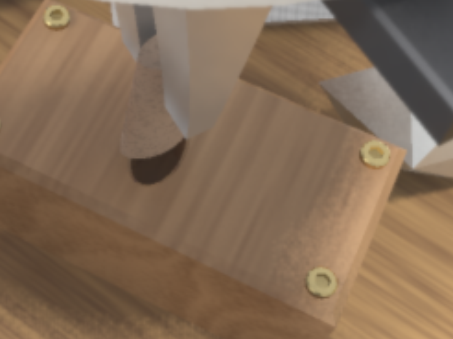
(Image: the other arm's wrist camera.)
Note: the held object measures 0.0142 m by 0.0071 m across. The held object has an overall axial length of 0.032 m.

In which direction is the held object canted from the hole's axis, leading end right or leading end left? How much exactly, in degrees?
left, 3.2°
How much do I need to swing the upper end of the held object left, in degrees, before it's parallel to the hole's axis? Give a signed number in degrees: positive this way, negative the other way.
3.2
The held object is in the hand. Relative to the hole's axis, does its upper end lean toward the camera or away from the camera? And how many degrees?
toward, 1.3°
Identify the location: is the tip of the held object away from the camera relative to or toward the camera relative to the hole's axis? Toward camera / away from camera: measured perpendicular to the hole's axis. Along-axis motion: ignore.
away
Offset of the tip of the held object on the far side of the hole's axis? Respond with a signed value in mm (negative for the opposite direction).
1
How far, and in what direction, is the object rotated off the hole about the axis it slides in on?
36.1 degrees clockwise
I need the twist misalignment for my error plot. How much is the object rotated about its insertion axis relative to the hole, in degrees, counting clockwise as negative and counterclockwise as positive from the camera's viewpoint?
-36.1°
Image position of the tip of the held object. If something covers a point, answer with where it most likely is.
[153, 138]
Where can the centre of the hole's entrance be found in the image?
[159, 148]
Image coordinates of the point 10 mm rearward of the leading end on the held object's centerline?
[159, 113]
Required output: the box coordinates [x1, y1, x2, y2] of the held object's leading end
[119, 118, 186, 158]
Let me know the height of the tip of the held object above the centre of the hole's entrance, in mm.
2 mm
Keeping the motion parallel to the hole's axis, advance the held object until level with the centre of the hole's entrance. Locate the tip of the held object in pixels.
[152, 143]
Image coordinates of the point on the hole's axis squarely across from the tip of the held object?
[160, 142]
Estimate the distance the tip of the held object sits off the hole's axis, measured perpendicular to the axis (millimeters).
2 mm
